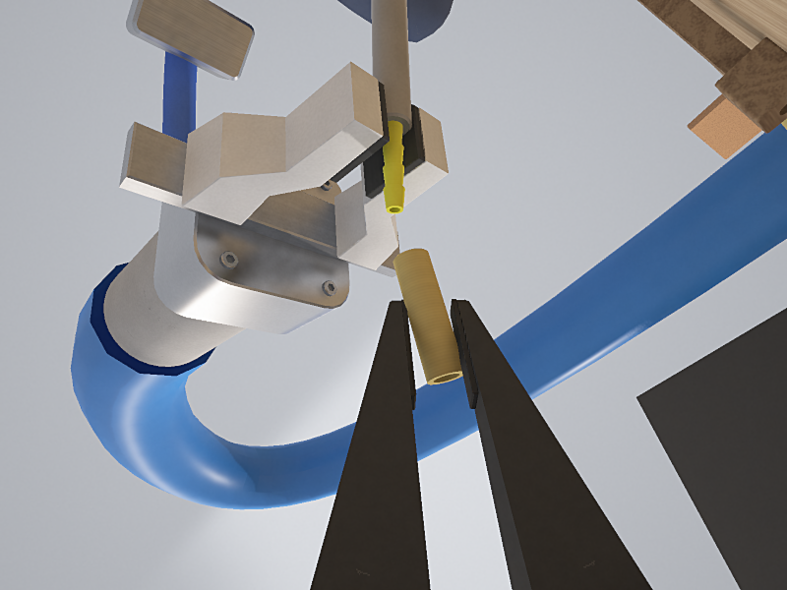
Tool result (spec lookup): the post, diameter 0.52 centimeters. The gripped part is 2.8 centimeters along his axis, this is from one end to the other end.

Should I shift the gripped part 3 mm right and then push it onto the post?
No. That move goes the wrong way. Swing the gripped part's tail end 13 deg left and 4 deg to the far side, pivoting on its leading end. Move the gripped part 3 mm left. Then push it straight on.
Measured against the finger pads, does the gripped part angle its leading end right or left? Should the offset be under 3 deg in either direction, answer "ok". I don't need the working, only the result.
left
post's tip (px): [394, 210]
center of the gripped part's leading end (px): [410, 256]
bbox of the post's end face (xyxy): [386, 205, 403, 214]
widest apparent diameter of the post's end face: 17 px
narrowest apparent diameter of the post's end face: 8 px
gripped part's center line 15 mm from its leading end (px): [428, 317]
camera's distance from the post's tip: 11.9 cm
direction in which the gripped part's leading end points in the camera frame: [-0.25, -0.90, 0.37]
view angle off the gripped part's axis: 65 deg
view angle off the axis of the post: 62 deg
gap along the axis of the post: 12 mm
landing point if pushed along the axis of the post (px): [408, 208]
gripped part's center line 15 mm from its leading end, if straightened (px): [413, 321]
